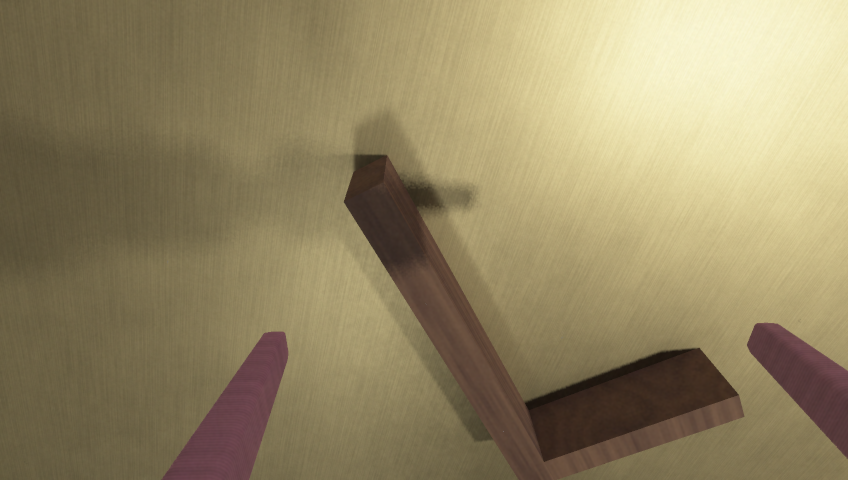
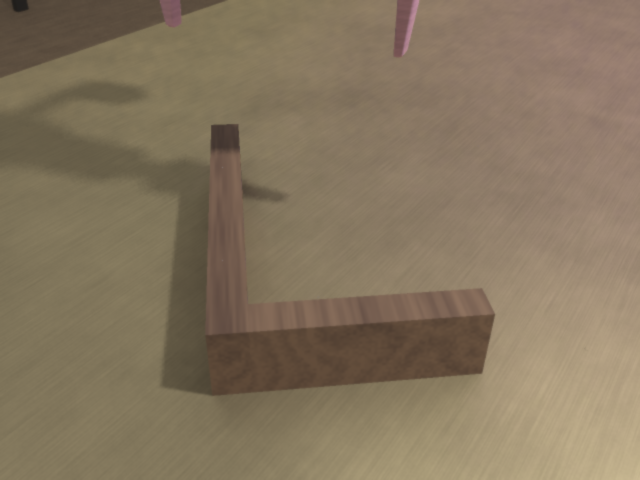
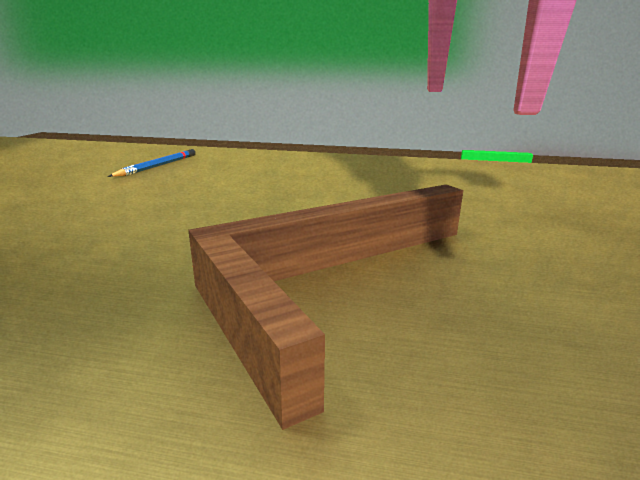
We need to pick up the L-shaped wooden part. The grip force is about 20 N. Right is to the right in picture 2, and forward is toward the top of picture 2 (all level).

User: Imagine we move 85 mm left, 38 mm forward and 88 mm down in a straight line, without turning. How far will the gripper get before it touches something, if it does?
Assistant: About 113 mm
